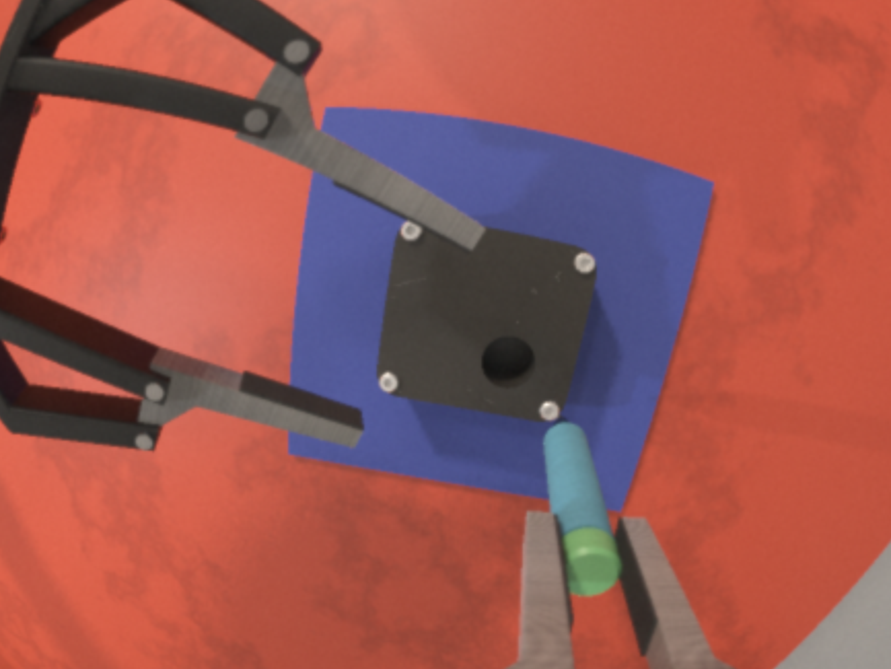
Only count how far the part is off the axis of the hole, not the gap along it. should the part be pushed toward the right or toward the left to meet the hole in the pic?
toward the left
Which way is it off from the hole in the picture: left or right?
Right
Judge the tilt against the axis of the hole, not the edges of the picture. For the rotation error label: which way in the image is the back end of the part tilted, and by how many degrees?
Left, 2.9°
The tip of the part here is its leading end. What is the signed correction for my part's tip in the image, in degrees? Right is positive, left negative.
-2.9°
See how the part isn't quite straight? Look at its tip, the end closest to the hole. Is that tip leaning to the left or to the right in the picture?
Right
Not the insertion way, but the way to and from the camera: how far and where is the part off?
22.2 mm too far from the camera
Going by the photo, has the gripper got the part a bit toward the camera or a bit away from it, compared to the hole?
A bit away from the camera, 22.2 mm.
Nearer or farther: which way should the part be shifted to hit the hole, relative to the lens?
Nearer
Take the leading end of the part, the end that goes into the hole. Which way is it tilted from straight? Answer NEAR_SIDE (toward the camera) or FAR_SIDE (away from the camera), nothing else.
NEAR_SIDE
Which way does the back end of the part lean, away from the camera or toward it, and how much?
Away from the camera, 2.9 degrees.
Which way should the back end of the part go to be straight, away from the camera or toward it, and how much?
Toward the camera, 2.9 degrees.
